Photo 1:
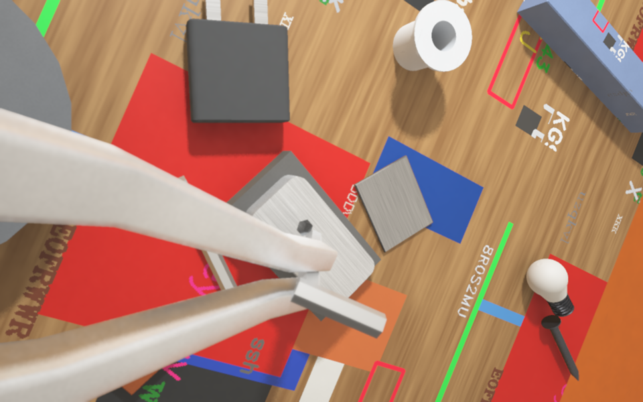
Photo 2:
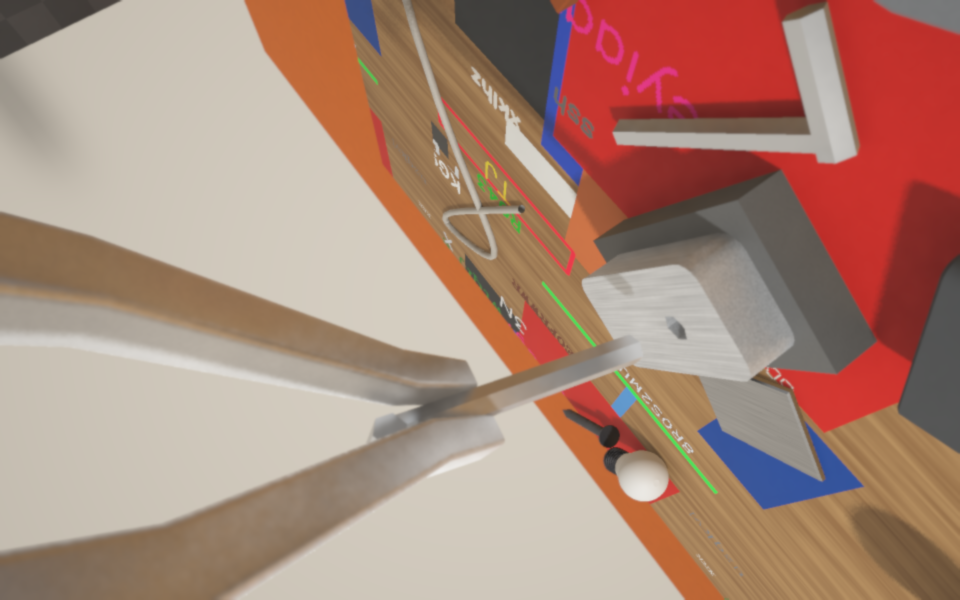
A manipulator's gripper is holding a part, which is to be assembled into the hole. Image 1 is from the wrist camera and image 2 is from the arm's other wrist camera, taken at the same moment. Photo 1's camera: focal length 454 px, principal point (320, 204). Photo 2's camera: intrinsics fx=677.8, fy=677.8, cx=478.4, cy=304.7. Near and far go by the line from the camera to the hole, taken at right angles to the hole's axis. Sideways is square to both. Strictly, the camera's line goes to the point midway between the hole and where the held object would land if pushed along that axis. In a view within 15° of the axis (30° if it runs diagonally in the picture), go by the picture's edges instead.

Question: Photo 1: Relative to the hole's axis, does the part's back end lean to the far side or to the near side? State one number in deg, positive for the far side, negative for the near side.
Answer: -17.7
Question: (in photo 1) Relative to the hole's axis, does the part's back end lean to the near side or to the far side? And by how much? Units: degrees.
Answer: Near side, 17.7 deg
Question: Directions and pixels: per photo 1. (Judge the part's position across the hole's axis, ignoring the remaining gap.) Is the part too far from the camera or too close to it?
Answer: Too far from the camera, by 1 mm.
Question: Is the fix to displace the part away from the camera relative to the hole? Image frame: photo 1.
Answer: No
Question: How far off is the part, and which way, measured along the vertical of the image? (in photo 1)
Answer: 2 mm toward the bottom
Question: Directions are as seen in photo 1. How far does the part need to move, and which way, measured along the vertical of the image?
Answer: 2 mm toward the top
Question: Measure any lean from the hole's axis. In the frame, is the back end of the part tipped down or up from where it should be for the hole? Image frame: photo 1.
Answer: down
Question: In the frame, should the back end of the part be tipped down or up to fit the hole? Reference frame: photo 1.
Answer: up
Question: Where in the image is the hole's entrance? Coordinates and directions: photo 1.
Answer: (304, 227)
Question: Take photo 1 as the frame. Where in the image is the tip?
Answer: (313, 237)
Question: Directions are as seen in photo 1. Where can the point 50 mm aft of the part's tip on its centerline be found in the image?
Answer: (309, 273)
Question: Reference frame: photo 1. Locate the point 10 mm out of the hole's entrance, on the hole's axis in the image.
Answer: (312, 231)
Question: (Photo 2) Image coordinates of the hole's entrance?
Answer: (675, 327)
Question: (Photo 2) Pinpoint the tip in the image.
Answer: (634, 348)
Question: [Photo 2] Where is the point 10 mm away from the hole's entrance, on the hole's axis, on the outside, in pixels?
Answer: (646, 349)
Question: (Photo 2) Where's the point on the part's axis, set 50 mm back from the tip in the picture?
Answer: (465, 408)
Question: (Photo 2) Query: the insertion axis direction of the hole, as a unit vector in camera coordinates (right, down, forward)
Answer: [0.81, -0.54, 0.22]
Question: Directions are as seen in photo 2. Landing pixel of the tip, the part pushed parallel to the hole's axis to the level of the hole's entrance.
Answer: (668, 322)
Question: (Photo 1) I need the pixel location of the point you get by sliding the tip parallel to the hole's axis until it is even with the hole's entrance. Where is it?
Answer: (305, 233)
